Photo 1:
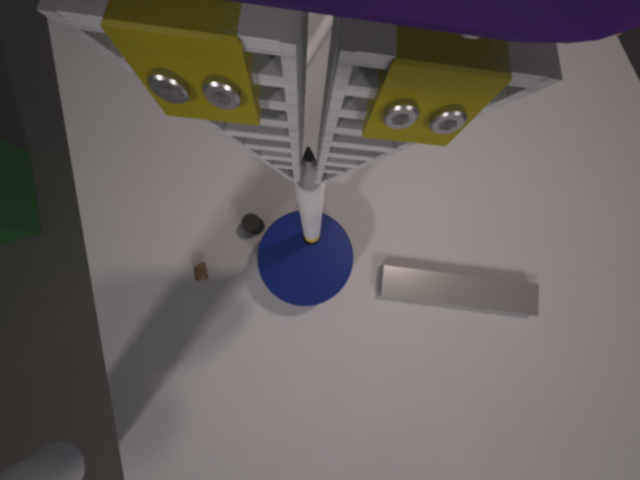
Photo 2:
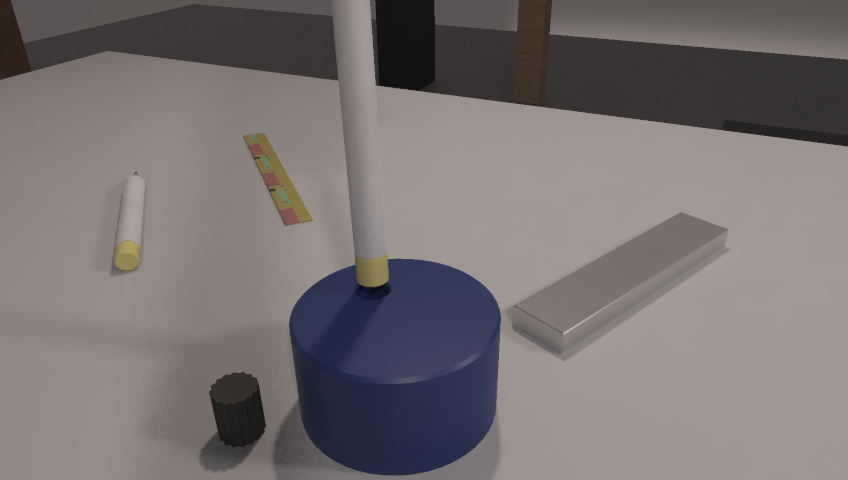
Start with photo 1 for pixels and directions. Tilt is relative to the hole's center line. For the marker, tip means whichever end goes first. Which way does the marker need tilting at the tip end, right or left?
Right
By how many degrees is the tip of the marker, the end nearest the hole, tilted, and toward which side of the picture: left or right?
2° to the left
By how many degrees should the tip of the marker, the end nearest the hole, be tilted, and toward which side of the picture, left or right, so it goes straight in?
2° to the right
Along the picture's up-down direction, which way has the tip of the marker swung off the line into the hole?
Downward
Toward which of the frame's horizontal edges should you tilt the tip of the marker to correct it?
Toward the top edge
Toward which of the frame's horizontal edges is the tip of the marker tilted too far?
Toward the bottom edge
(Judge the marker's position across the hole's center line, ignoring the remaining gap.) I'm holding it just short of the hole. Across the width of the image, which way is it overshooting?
To the right.
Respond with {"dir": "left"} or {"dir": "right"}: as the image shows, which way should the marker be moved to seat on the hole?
{"dir": "left"}
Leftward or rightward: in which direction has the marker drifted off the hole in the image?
Rightward
